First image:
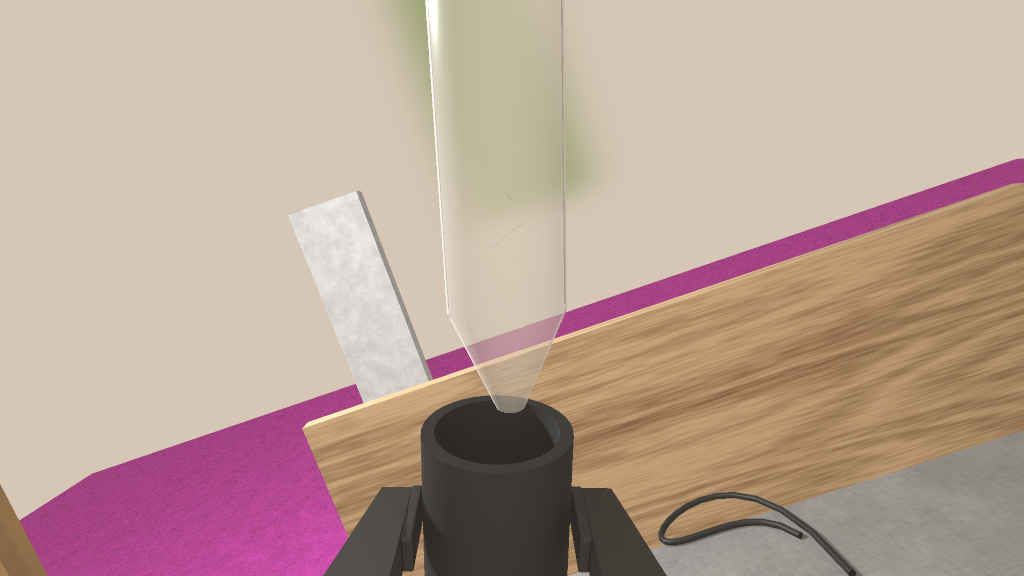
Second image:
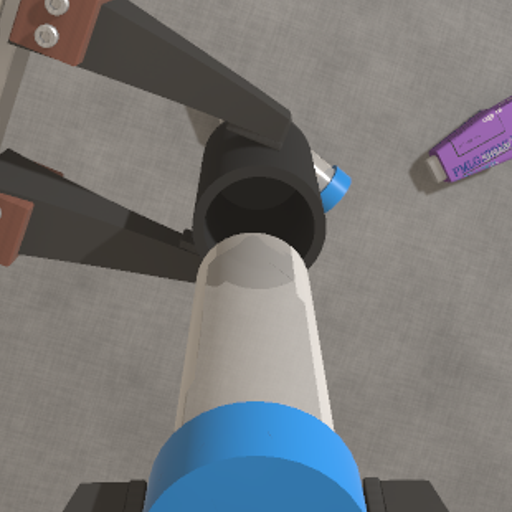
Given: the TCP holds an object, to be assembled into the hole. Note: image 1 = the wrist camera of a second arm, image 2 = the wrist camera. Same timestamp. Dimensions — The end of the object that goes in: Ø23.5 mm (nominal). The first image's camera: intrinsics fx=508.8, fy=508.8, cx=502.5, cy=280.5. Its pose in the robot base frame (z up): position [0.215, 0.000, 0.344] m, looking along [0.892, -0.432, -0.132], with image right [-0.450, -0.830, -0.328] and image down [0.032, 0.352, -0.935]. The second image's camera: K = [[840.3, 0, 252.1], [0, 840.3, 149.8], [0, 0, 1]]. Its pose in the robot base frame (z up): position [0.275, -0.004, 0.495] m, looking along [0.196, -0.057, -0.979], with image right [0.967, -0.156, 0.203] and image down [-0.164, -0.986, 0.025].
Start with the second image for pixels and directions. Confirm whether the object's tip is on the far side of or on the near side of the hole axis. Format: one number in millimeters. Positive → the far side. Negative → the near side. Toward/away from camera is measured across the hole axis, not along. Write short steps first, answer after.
The second image: tip at (252, 247), hole at (259, 228)
The first image: tip at (510, 406), hole at (497, 428)
Let g be the gap along the axis, d the offset away from the second image's camera, and s the offset to the right in the second image
s ≈ -1.7 mm
In the second image it looks 4.3 mm out along the axis: 0.4 g + 0.92 d + 0.01 s = 4.3
In the first image it looks 4.5 mm out along the axis: 0.87 g + 0.19 d + 0.45 s = 4.5
Solving: g = 5.6 mm, d = 2.3 mm
Final answer: 2.3

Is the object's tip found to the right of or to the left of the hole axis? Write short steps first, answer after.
Tip at (252, 247), hole at (259, 228)
Gap along the axis ≈ 5.6 mm
Pushed straight in, it lands at (252, 237)
Its miss has a component of 7.1 px left
Scale that way ≈ 4.21 px/mm
Offset = 7.1 / 4.21 = 1.7 mm
Final answer: Left

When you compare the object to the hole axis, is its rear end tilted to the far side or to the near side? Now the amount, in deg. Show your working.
If it were straight, the object would be seen about 25° from end-on
It's seen about 22° from end-on
Its rear end leans 25 - 22 = 3° to the near side, so its tip points to the far side
Final answer: 3° to the near side
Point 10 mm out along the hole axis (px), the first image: (497, 384)
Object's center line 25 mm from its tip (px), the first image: (506, 289)
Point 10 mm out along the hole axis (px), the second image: (259, 246)
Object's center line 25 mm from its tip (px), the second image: (252, 293)
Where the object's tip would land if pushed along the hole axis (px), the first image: (510, 430)

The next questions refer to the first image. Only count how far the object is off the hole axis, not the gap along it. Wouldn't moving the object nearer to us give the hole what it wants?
No

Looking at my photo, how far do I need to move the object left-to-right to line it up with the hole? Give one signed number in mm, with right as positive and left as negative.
-2.7 mm
